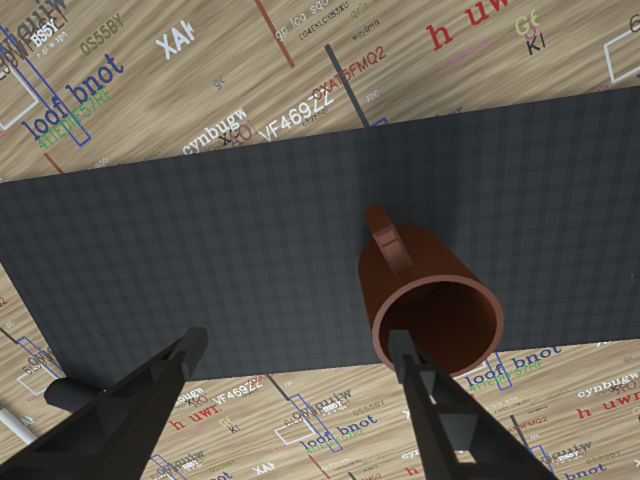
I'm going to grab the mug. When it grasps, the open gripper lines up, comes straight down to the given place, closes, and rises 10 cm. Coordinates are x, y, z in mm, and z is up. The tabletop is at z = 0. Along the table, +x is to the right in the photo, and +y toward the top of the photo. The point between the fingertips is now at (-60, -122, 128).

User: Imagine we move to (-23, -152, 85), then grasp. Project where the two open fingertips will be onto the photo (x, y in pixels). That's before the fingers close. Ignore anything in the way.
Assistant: (313, 329) and (438, 331)

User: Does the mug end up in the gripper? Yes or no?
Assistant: No

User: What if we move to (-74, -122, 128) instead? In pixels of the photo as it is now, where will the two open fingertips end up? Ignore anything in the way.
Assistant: (170, 334) and (349, 337)

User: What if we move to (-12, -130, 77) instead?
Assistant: (335, 287) and (460, 288)
